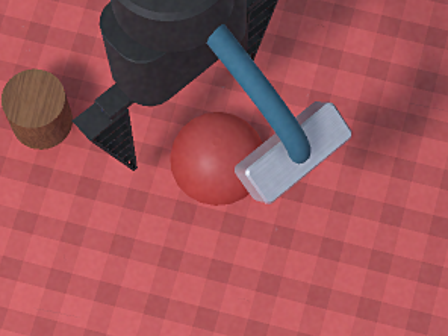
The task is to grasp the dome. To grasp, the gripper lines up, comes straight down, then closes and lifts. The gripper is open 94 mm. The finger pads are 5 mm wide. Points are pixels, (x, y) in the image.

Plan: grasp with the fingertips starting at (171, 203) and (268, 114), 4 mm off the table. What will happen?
It's held firmly, and lifts cleanly.
